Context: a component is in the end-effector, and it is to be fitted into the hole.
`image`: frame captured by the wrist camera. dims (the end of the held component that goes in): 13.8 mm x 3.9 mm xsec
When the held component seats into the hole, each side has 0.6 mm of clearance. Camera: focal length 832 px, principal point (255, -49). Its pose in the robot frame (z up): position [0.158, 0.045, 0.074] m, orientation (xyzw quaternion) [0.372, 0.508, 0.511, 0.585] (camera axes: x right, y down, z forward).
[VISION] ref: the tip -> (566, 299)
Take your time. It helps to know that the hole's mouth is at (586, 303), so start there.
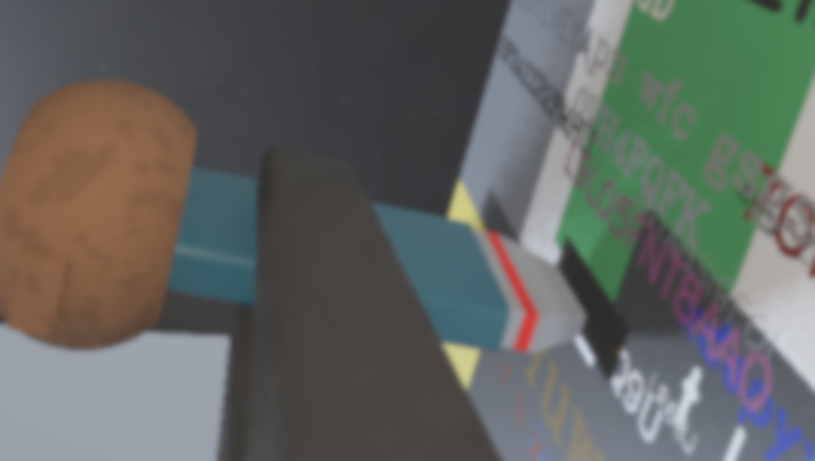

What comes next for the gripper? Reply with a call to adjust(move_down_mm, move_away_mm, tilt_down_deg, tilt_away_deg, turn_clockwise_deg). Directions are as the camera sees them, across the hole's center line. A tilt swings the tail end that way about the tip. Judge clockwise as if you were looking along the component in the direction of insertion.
adjust(0.0, 0.0, 0, 0, 0)

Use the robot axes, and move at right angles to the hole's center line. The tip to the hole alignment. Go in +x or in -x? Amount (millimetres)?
0.0 mm

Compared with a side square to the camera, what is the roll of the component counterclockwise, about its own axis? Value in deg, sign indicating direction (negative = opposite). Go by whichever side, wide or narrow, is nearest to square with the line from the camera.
-31

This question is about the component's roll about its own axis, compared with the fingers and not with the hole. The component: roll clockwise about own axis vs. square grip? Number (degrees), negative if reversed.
0

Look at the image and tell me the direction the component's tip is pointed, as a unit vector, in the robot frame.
[-0.04, 1.00, 0.00]

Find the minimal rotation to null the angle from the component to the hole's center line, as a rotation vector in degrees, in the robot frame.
[0, 0, 0]

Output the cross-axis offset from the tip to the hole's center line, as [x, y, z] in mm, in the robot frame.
[0.0, 0.0, 0.0]
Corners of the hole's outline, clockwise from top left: (566, 240), (626, 329), (609, 377), (553, 281)
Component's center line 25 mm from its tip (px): (327, 252)
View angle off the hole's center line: 63 degrees
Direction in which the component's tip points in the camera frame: [0.98, 0.21, 0.05]
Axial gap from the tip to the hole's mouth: 2.2 mm
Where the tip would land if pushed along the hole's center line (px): (586, 303)
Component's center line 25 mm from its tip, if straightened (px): (327, 252)
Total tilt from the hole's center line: 0 degrees
